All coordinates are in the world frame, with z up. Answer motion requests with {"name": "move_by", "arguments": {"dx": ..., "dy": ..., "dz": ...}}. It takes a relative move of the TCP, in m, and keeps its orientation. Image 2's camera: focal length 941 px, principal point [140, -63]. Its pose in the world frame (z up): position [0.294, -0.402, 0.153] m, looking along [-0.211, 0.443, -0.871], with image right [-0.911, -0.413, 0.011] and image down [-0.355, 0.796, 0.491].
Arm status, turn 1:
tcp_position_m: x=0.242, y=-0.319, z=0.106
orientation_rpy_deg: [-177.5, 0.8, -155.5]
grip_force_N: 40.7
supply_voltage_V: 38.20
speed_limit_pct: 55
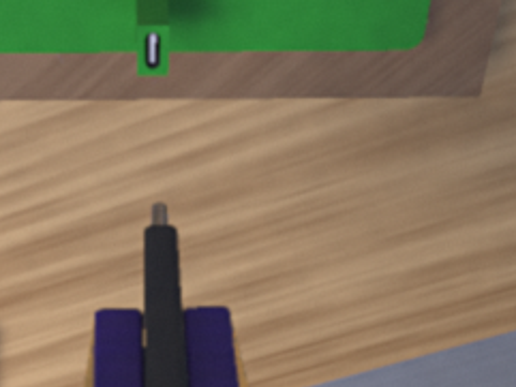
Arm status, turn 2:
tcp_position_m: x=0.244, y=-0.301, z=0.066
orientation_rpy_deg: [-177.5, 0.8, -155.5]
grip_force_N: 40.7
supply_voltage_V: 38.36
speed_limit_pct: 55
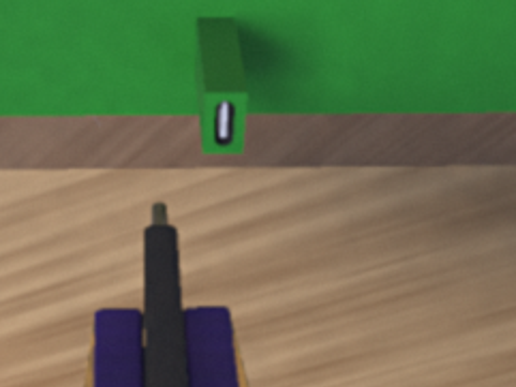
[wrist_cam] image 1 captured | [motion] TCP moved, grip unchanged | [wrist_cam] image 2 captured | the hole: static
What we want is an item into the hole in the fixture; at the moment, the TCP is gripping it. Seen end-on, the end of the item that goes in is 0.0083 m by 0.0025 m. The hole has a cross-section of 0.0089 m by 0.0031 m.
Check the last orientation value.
[-177.5, 0.8, -155.5]

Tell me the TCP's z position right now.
0.066

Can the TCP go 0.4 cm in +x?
{"name": "move_by", "arguments": {"dx": 0.004, "dy": 0.000, "dz": 0.000}}
